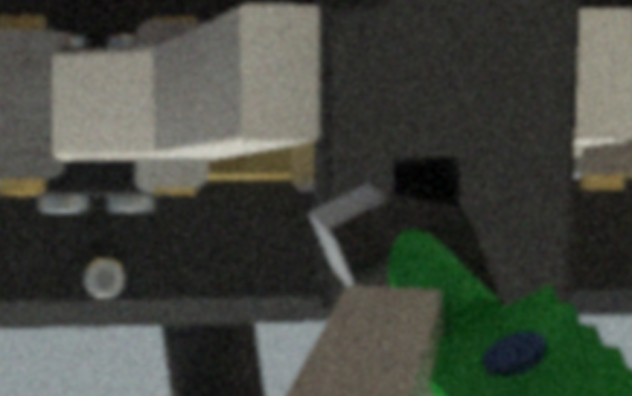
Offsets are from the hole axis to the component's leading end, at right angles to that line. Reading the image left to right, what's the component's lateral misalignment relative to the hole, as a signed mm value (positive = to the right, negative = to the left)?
-5.9 mm
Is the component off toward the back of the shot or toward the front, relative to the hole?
Toward the front
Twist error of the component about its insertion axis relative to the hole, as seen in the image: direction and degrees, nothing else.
counterclockwise 22°
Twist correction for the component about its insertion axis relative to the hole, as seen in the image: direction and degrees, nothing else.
clockwise 22°
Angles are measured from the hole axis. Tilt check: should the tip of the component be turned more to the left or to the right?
right
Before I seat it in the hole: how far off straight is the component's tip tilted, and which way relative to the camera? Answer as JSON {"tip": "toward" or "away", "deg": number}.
{"tip": "toward", "deg": 4}
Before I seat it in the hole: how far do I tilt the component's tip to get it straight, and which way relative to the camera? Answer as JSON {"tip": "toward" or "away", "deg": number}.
{"tip": "away", "deg": 4}
